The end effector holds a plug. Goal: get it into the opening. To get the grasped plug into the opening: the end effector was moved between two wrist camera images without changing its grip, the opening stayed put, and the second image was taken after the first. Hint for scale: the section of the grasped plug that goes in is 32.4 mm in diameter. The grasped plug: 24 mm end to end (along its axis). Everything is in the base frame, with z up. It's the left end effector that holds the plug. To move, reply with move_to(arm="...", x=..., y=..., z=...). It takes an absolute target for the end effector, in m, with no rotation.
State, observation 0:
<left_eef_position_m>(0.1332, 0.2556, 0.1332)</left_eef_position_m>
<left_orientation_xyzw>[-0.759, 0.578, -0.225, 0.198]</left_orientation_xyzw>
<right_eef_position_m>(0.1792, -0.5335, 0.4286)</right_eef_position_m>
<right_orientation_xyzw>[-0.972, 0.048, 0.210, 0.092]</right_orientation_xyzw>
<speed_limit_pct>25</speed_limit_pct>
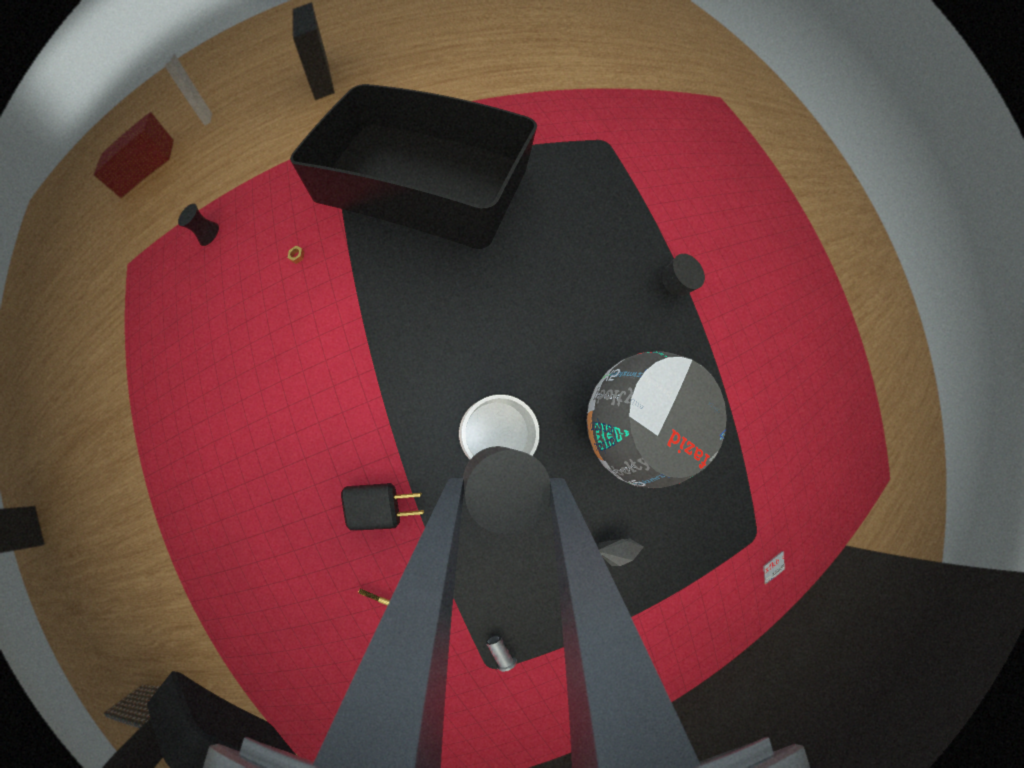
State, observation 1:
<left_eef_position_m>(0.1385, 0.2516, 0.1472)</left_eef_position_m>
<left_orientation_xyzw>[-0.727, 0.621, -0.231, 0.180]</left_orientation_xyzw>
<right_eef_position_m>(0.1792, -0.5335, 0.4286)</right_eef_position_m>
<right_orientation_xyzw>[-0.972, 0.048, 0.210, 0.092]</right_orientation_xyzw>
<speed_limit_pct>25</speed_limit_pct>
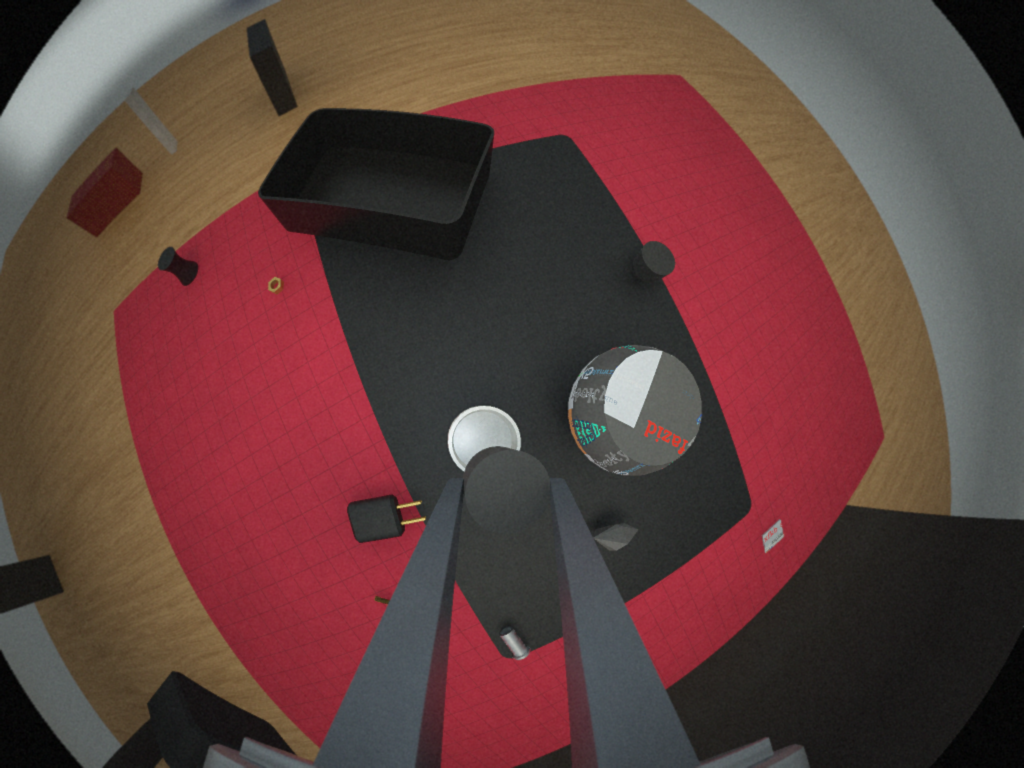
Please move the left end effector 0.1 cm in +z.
move_to(arm="left", x=0.1385, y=0.2516, z=0.1482)
